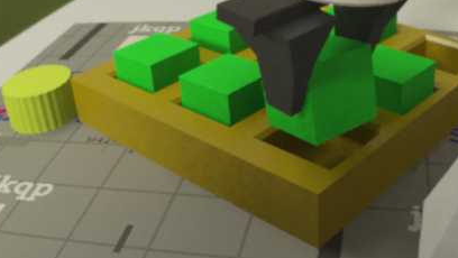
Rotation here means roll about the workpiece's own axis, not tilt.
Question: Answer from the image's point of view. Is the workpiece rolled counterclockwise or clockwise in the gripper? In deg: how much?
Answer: clockwise, 13°
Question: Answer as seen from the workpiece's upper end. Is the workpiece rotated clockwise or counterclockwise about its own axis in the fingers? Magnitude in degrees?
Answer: clockwise, 13°
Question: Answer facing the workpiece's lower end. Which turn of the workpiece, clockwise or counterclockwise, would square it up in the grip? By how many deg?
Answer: clockwise, 13°
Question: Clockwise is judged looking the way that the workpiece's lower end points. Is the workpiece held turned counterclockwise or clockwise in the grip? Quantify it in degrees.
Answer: clockwise, 13°
